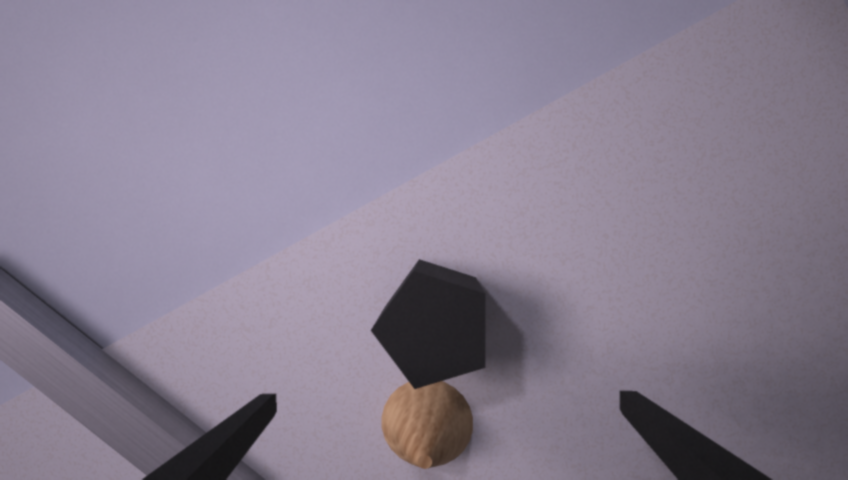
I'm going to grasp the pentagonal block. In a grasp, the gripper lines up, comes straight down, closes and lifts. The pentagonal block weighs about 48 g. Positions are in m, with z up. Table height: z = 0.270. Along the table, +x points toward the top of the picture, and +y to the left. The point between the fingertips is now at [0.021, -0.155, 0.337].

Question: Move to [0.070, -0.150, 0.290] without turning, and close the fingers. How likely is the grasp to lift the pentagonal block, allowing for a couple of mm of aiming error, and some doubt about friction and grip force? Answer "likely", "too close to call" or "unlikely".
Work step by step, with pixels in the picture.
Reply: Open fingertips: [310, 234] and [556, 228]
Their height above the table: 0.020 m
Way in: clear.
Between the pads: nothing. They close 0.010 m to the side of it.
Answer: unlikely
